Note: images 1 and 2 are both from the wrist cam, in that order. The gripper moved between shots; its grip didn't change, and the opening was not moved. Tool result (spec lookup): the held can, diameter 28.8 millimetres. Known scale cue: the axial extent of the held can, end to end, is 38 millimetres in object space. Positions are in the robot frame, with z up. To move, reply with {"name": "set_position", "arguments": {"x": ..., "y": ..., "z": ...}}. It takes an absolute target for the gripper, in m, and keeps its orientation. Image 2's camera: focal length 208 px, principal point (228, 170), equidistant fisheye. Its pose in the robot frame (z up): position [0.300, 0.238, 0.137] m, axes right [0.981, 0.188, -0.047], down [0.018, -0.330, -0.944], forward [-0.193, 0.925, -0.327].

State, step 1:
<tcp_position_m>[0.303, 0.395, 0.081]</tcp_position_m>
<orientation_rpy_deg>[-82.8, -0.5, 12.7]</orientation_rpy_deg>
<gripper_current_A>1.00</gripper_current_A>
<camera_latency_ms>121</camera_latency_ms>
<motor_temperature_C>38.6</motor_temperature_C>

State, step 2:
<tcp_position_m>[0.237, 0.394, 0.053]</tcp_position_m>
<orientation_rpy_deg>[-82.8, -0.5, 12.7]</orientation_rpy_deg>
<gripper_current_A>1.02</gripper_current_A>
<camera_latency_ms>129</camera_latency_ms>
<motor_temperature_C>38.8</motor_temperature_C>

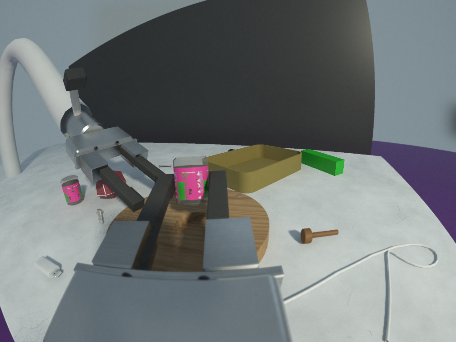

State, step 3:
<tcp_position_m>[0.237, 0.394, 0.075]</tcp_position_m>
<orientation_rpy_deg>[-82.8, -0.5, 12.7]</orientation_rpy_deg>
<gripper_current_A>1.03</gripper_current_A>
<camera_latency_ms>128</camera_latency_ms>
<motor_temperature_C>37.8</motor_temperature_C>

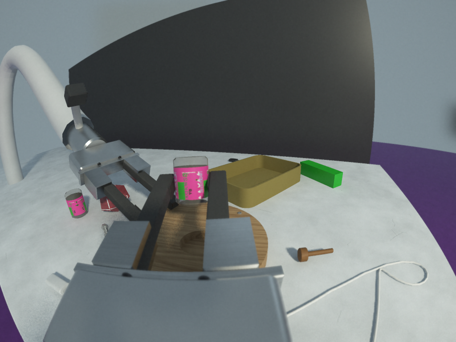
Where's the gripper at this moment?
[0.237, 0.394, 0.075]
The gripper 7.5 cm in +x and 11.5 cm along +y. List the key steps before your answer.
Now at [0.237, 0.394, 0.075]
Move by [0.075, 0.115, 0.000]
x: 0.237 + 0.075 = 0.312
y: 0.394 + 0.115 = 0.509
z: 0.075 + 0.000 = 0.075
So: {"name": "set_position", "arguments": {"x": 0.312, "y": 0.509, "z": 0.075}}
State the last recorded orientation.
[-82.8, -0.5, 12.7]
